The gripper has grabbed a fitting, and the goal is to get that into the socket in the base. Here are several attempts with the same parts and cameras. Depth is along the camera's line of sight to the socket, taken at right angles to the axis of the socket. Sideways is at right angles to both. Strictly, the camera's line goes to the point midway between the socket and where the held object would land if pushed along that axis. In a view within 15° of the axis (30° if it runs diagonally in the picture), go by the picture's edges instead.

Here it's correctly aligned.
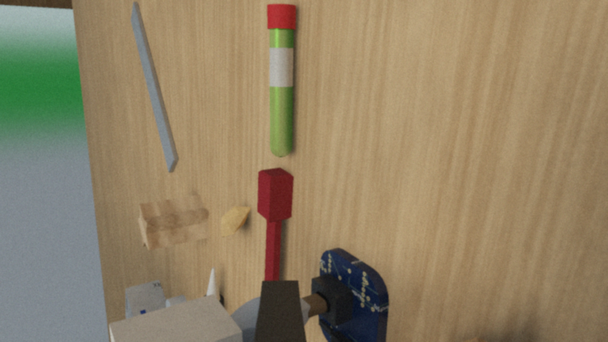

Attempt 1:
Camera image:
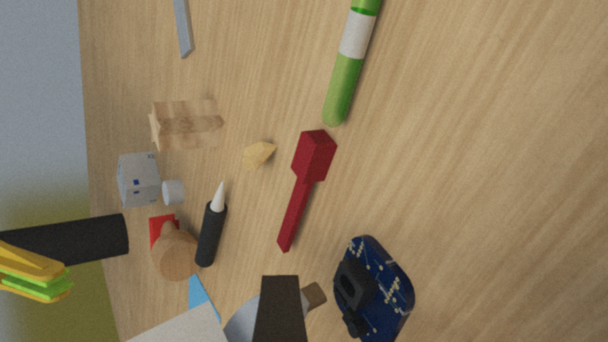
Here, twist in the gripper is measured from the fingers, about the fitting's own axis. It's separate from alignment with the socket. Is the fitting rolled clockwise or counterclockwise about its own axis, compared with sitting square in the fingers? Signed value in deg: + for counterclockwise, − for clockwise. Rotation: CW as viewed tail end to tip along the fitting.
-21
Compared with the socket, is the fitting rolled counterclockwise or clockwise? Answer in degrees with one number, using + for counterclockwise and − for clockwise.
+2
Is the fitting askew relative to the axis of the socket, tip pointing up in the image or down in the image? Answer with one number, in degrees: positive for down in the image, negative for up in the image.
-9
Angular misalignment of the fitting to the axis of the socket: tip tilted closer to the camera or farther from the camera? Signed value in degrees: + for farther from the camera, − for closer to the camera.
-15

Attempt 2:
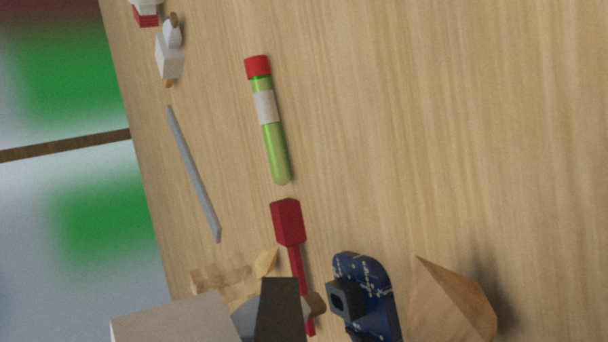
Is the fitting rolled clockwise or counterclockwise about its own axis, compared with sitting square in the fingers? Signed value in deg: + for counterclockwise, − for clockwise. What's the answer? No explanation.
-21
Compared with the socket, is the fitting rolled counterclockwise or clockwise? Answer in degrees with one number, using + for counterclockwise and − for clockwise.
-38
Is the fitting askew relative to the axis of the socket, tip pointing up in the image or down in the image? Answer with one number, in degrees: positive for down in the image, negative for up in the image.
+3
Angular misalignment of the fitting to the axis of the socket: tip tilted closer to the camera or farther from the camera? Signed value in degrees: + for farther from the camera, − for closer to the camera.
+8

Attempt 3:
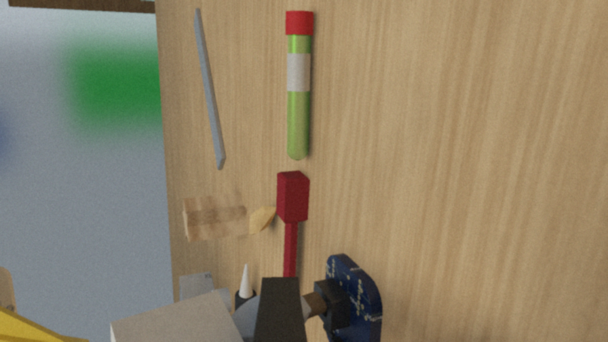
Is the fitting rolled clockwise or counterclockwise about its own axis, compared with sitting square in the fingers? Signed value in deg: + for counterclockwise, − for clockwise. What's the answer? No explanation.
-21
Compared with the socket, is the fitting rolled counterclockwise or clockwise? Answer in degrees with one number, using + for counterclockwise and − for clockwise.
-21
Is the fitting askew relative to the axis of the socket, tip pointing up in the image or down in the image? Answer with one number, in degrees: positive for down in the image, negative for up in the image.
-7
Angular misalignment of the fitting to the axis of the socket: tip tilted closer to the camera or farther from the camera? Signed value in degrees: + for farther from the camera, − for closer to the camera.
+9

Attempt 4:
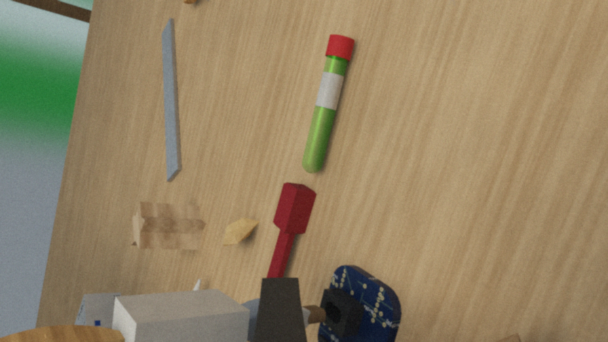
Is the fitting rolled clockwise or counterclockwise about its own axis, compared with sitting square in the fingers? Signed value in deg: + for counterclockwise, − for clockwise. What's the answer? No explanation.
+11
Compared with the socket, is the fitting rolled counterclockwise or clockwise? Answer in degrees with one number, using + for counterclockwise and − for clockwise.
+11
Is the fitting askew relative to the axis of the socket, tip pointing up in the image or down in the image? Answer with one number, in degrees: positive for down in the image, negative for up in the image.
-2

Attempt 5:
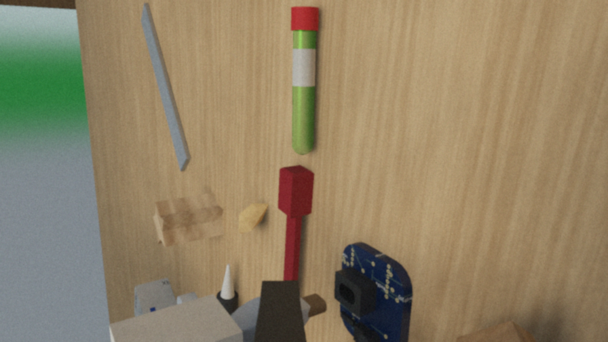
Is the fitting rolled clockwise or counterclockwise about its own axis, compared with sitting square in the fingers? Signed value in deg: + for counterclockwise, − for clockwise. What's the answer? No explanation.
0
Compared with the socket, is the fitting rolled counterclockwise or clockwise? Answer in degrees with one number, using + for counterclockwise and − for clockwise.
0
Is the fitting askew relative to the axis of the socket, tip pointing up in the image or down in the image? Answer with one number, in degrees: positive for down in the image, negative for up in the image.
0
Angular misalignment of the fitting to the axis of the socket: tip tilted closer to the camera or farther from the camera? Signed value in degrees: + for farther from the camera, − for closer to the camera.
0

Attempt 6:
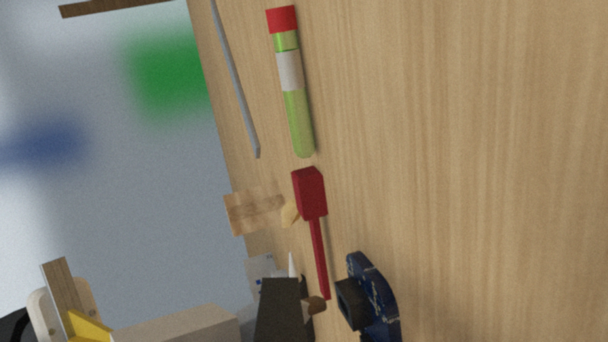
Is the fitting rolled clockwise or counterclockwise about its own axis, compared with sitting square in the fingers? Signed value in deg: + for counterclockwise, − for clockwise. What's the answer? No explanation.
+18
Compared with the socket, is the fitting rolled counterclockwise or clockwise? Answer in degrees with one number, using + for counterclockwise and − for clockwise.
+18
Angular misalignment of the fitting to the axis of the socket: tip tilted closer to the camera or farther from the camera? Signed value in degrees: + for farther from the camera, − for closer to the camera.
+20

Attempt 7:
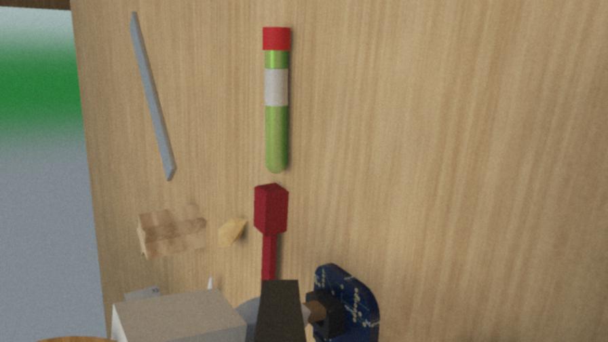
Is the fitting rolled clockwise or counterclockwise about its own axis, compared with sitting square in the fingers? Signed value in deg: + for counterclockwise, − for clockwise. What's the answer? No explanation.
0
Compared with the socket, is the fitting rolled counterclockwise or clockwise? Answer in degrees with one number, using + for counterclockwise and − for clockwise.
0
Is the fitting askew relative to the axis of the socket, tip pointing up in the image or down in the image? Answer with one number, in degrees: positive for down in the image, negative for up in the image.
+6
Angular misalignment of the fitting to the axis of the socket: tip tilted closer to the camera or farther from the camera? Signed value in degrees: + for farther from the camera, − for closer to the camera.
+5
